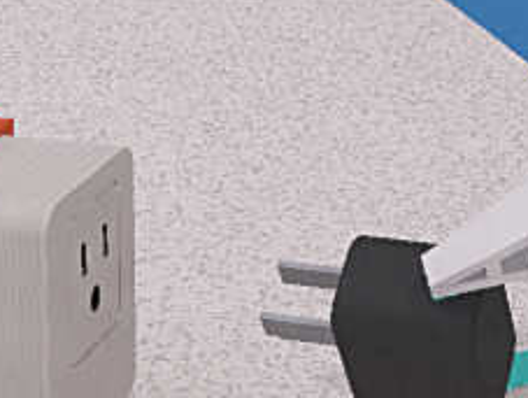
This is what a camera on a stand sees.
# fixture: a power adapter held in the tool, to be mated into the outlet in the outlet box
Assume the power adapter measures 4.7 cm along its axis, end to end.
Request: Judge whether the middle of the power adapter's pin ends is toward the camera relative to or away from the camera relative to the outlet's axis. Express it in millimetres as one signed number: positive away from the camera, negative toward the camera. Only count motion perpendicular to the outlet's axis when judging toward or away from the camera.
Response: -13
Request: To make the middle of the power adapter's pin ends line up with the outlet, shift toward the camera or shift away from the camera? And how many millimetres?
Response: Away, 13 mm
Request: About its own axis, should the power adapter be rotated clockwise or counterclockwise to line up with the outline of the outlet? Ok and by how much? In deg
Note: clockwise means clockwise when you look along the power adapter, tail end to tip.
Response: Clockwise, 36°
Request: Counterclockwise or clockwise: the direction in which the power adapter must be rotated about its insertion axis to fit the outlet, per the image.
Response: clockwise
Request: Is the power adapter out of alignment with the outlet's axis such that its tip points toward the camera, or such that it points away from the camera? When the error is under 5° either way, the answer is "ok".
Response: ok
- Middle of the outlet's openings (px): (95, 272)
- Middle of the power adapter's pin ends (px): (276, 311)
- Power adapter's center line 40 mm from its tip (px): (463, 335)
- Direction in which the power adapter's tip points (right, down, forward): [-0.94, -0.05, 0.33]
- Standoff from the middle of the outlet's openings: 45 mm
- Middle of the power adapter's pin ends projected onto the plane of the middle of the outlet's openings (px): (71, 289)
